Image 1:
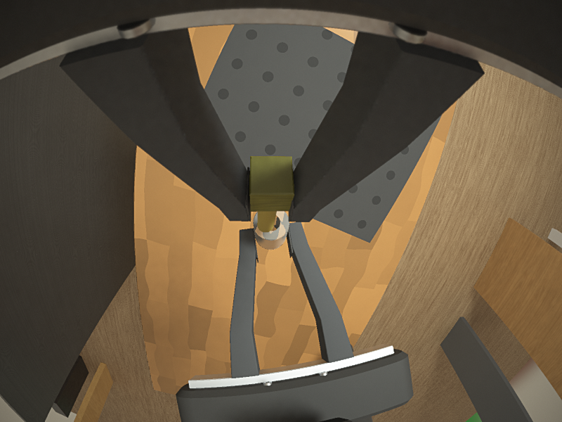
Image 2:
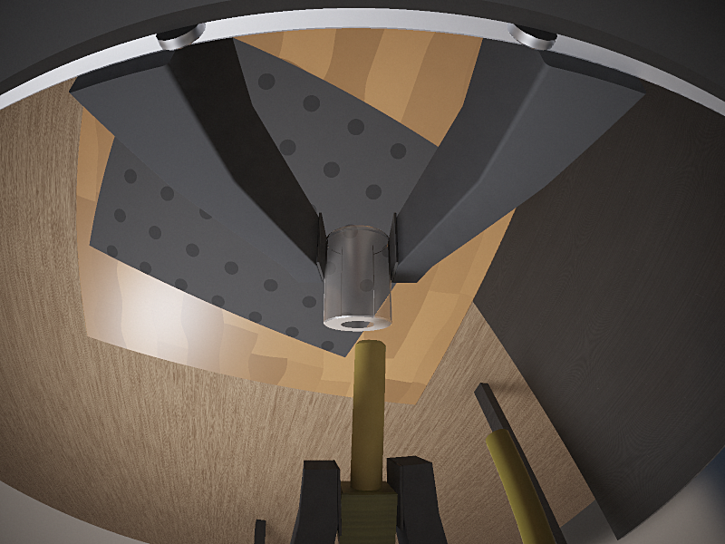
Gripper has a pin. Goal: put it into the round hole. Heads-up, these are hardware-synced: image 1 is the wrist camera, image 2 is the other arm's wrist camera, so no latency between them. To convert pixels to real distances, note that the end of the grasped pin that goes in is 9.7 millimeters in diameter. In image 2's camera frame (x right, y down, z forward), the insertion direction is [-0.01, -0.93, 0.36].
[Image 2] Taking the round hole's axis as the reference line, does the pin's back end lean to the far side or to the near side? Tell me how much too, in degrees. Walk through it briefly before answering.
If it were straight, the pin would be seen about 80° from end-on
It's seen about 81° from end-on
Its back end leans 81 - 80 = 1° to the far side, so its tip points to the near side
Final answer: far side, 1°
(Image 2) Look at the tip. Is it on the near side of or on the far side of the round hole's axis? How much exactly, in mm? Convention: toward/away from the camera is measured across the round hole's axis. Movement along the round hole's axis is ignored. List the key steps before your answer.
Image 2: tip at x=370, y=341, round hole at x=357, y=324
Image 1: tip at x=265, y=225, round hole at x=271, y=222
Let g be the gap along the axis, d the offset away from image 2's camera, and s the offset to the right in image 2
s ≈ 4.0 mm
In image 2 it looks 5.4 mm out along the axis: 0.98 g + 0.21 d = 5.4
In image 1 it looks -1.8 mm out along the axis: 0.29 g + 0.93 d - 0.21 s = -1.8
Solving: g = 6.1 mm, d = -2.9 mm
Final answer: near side, 2.9 mm
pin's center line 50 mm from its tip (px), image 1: x=269, y=190
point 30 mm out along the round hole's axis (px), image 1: x=272, y=205
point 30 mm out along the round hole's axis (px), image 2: x=358, y=417
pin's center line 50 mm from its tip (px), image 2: x=365, y=499
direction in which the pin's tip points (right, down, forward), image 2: [0.03, -0.94, 0.35]
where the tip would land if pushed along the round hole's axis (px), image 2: x=370, y=322
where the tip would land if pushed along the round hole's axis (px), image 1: x=265, y=228
